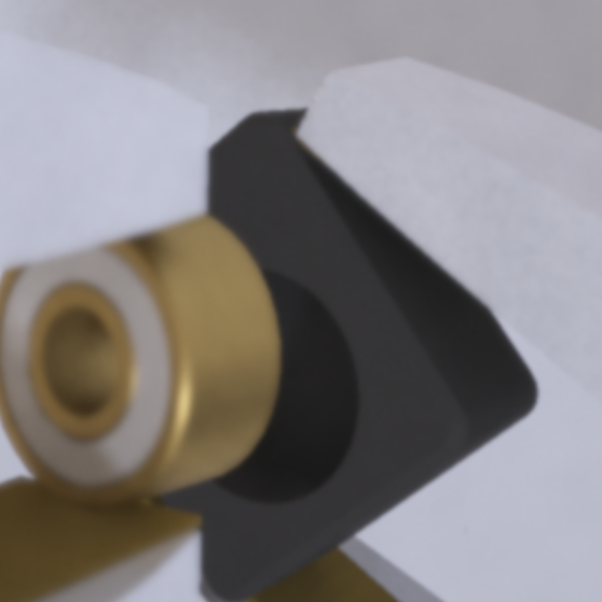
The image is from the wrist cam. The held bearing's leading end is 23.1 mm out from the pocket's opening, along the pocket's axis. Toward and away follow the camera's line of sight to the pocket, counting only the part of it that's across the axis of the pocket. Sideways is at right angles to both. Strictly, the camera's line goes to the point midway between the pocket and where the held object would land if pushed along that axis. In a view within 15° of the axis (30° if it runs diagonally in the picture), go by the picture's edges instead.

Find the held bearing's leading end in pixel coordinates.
(175, 341)

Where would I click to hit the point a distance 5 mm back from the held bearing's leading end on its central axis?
(124, 351)

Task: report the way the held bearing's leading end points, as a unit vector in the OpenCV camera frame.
[0.64, 0.08, 0.77]

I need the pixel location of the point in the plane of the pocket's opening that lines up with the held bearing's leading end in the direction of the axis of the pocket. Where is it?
(335, 295)

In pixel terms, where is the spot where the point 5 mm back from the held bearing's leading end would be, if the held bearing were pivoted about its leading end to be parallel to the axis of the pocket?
(132, 353)

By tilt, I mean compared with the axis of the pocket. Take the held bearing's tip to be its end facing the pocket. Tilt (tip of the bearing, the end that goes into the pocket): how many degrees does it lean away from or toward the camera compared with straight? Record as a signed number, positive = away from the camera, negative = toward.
-7°

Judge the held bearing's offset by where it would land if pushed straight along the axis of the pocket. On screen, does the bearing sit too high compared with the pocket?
Yes

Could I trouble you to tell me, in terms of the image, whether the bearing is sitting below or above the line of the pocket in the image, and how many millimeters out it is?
Above, 4.9 mm

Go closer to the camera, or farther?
Farther.

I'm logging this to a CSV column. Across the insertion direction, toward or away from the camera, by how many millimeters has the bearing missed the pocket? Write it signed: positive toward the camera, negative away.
9.8

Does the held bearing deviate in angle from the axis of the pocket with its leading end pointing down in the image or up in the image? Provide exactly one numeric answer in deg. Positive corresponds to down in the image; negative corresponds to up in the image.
3
